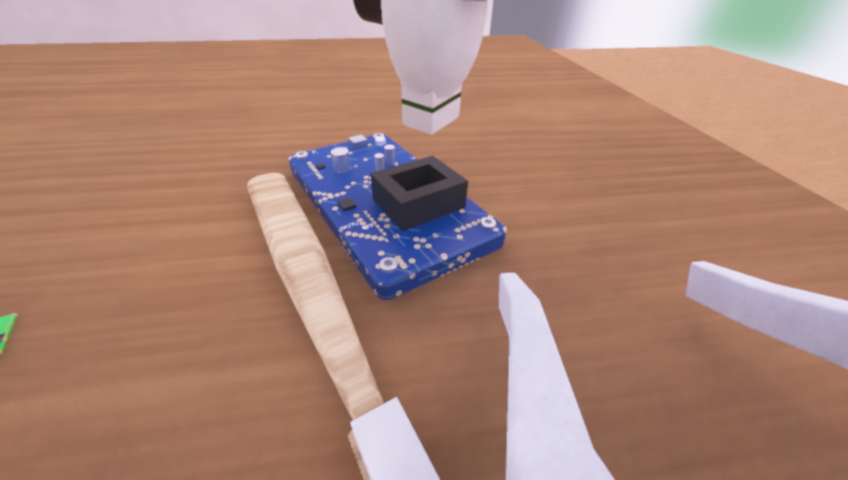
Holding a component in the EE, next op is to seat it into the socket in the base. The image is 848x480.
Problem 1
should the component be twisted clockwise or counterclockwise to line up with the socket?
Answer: clockwise

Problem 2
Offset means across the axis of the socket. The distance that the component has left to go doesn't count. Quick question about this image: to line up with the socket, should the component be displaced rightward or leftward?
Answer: It should be displaced leftward.

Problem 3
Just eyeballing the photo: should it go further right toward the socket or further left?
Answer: It should go further left.

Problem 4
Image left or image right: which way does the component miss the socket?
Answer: Image right

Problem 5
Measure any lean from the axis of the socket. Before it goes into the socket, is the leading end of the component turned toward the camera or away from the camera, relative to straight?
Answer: away

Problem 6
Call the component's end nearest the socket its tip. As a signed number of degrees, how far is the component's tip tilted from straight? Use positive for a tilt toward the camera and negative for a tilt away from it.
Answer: -4°

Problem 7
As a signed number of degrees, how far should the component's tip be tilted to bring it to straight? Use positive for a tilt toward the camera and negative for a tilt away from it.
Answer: +4°
